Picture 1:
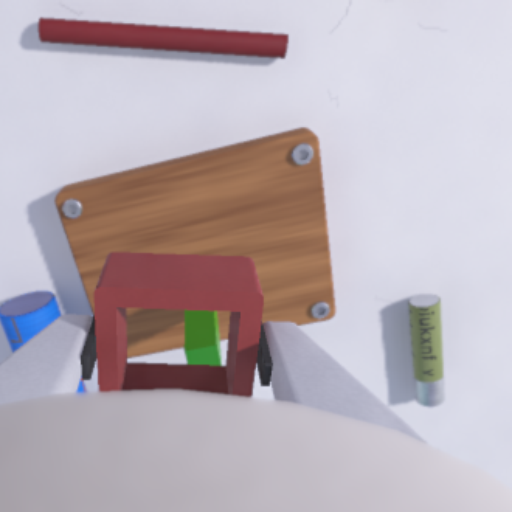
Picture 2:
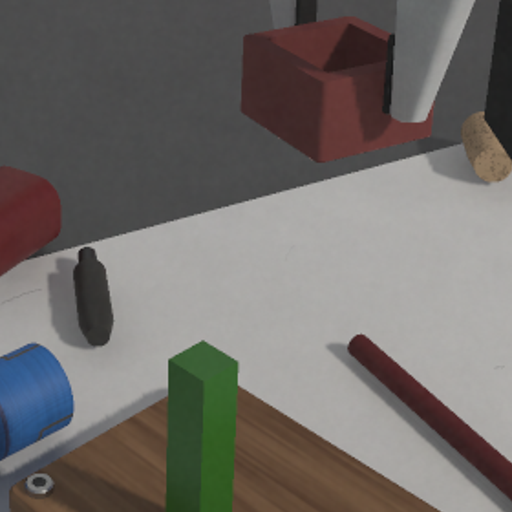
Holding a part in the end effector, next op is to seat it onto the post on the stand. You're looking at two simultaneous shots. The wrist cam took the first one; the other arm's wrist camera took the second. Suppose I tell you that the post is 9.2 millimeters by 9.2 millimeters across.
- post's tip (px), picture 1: [203, 362]
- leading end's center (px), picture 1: [177, 319]
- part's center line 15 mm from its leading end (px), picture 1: [176, 360]
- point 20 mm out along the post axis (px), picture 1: [205, 404]
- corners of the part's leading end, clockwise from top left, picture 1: [106, 251], [254, 256], [241, 380], [110, 375]
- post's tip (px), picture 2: [203, 360]
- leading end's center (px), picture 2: [333, 123]
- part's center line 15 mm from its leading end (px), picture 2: [338, 50]
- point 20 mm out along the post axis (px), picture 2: [206, 266]
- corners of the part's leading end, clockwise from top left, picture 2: [237, 111], [346, 88], [434, 136], [318, 164]
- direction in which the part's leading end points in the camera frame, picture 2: [0.00, 0.94, 0.34]
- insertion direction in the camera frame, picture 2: [0.00, 0.94, 0.34]
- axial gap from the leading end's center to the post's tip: 38.4 mm
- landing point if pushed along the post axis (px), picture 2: [321, 297]
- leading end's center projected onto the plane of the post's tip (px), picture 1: [180, 250]

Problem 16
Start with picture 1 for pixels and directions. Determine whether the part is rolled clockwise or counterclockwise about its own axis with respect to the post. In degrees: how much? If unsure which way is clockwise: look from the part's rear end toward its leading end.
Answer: clockwise, 15 degrees

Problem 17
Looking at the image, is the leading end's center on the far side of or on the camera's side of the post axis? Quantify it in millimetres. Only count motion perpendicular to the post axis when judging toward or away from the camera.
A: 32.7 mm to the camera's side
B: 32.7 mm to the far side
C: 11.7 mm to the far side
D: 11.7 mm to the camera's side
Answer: A

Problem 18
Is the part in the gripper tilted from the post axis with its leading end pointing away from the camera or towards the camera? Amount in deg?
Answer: 0 degrees
